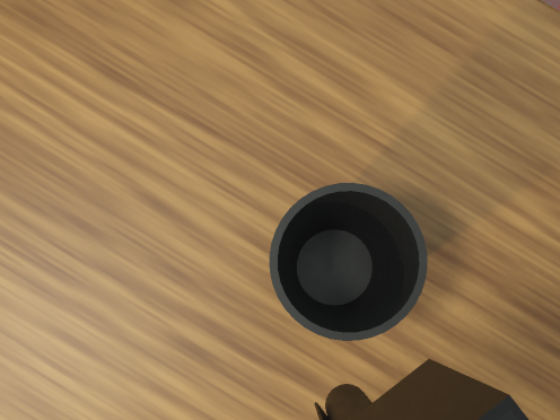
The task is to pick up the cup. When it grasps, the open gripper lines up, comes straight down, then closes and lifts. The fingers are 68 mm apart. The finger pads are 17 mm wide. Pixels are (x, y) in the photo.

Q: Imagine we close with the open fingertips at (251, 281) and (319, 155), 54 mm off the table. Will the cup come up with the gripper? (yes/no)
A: no
